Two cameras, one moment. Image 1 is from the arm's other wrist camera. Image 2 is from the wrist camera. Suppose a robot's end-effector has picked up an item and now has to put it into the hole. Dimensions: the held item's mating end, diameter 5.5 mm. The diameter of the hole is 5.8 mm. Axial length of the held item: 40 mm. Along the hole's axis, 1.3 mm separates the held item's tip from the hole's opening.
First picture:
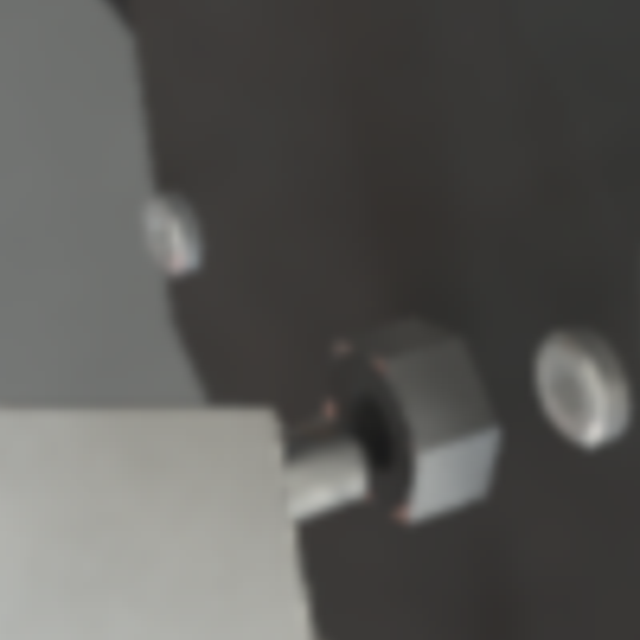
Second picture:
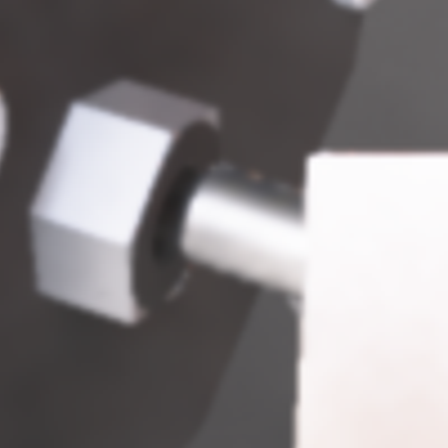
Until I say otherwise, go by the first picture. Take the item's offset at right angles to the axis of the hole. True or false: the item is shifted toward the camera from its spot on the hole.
False
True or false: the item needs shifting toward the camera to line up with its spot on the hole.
True
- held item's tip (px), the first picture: (353, 452)
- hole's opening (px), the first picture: (372, 430)
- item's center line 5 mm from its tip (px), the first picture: (287, 476)
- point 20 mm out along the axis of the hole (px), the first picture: (92, 521)
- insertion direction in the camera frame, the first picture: [0.91, -0.26, 0.31]
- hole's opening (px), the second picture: (175, 214)
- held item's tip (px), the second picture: (194, 207)
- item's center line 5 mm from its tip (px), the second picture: (277, 236)
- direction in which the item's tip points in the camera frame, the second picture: [-0.91, -0.29, 0.29]
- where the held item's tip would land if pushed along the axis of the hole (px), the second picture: (172, 200)
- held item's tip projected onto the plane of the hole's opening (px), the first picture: (371, 446)
